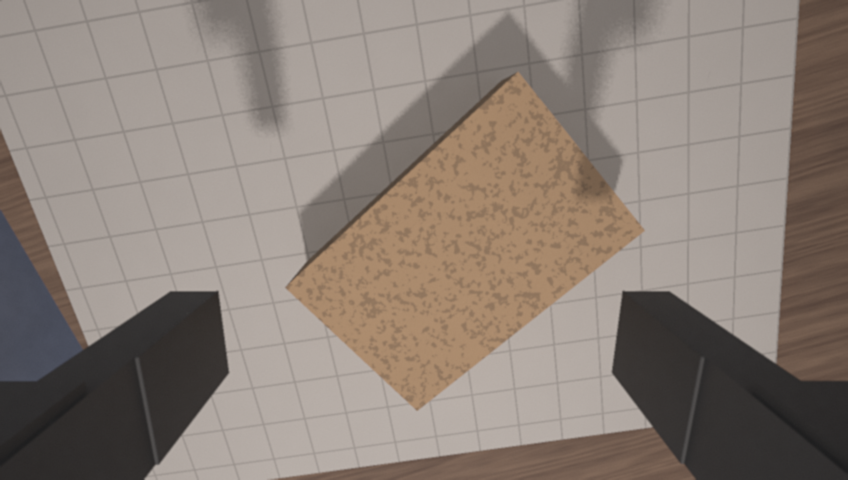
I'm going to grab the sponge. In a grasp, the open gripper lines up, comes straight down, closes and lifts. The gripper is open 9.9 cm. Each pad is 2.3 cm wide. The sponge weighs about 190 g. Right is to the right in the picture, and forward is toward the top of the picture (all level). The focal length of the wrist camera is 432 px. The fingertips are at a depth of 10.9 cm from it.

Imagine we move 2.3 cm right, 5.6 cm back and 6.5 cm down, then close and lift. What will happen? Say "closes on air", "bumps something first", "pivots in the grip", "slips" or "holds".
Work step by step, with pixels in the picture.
Open fingertips: (358, 379) and (588, 379)
Their height above the table: 1.5 cm
Way in: clear.
The fingers overlap it by 1.6 cm from their tips.
They meet a corner or a slope.
That's too steep for friction to hold.
Answer: slips

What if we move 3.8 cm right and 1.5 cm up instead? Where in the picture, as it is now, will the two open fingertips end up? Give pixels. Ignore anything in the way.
(368, 363) and (816, 363)

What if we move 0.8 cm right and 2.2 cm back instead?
(264, 409) and (636, 408)

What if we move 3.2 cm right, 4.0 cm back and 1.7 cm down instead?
(367, 422) and (679, 422)
